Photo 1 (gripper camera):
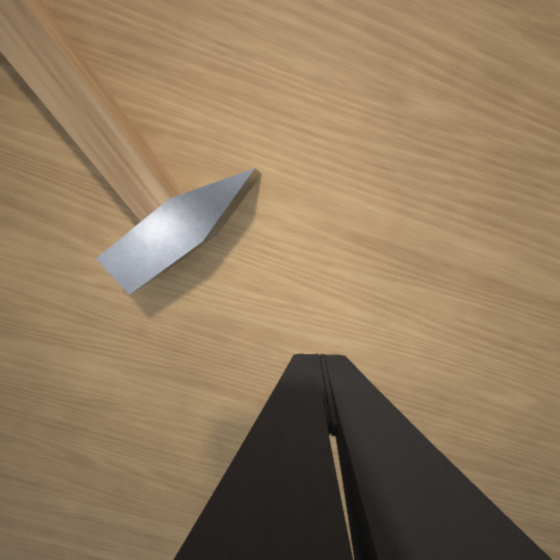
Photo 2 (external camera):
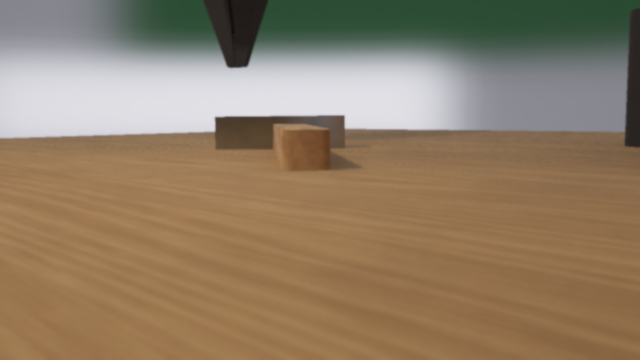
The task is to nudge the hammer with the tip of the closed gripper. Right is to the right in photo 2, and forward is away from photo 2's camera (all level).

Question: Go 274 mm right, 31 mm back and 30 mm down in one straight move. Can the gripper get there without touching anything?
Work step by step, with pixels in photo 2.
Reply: Path of the gripper's tip: [237, 67] to [587, 100]
Height above the table: 63 mm to 32 mm
Nothing is in the way.
Answer: Yes.
